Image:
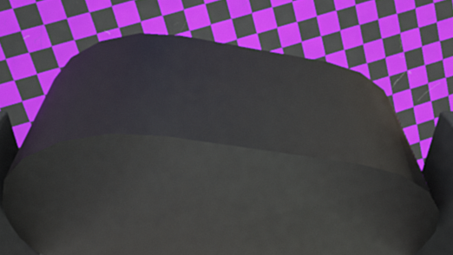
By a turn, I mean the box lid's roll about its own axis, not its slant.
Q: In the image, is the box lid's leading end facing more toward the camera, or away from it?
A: Away
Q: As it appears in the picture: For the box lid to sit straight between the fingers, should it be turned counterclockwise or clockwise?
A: Counterclockwise
